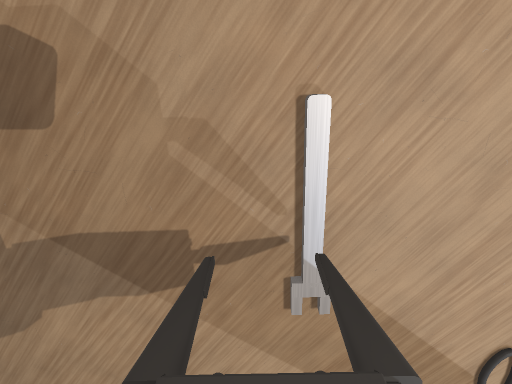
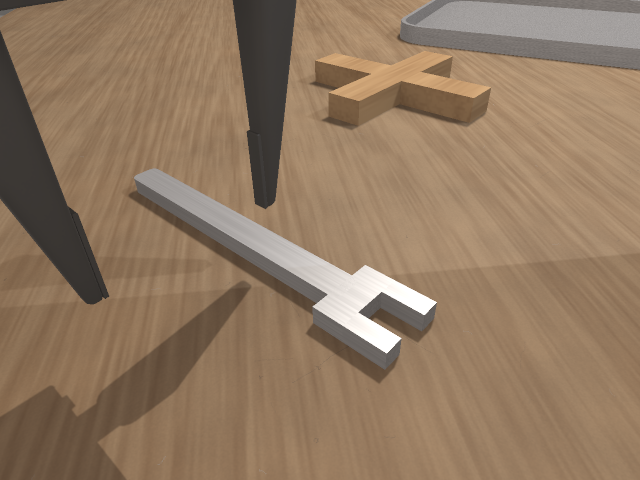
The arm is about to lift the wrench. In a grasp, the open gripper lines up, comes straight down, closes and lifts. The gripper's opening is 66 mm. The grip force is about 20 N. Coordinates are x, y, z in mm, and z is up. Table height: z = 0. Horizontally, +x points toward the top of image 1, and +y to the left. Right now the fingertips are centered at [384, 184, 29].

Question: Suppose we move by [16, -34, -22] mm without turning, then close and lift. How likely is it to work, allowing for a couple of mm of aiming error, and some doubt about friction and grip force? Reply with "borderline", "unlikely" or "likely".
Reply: borderline

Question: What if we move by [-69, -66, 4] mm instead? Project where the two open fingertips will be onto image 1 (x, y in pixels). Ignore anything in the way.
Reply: [308, 340] and [398, 338]

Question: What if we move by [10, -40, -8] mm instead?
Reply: [275, 239] and [374, 236]
